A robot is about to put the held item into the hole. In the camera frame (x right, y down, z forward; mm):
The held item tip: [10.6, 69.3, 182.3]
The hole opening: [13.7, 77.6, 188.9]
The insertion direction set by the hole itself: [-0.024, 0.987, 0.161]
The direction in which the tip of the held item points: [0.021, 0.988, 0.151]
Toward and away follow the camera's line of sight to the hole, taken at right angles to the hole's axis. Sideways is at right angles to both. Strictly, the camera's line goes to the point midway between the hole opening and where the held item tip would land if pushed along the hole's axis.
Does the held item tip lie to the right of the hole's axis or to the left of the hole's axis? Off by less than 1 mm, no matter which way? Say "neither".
Left
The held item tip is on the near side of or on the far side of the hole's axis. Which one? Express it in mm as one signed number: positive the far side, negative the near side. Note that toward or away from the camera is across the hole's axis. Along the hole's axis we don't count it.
-5
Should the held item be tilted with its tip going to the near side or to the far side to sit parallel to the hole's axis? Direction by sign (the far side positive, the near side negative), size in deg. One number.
0.4
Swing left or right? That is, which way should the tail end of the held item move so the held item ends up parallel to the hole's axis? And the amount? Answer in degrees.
2.6° right
